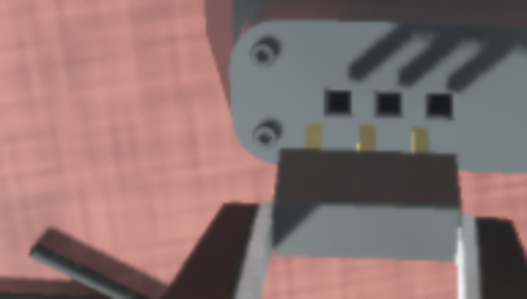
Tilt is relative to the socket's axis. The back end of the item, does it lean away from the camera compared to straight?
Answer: Yes
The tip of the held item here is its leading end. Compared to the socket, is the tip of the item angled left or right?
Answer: Left.
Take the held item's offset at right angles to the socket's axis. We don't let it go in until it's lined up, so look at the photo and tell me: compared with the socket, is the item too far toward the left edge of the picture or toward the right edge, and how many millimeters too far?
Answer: Toward the left edge, 3 mm
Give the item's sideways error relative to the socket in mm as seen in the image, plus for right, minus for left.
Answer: -3 mm
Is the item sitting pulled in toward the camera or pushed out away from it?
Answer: Pushed out away from the camera, 2 mm.
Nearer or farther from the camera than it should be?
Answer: farther
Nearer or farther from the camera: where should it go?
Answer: nearer
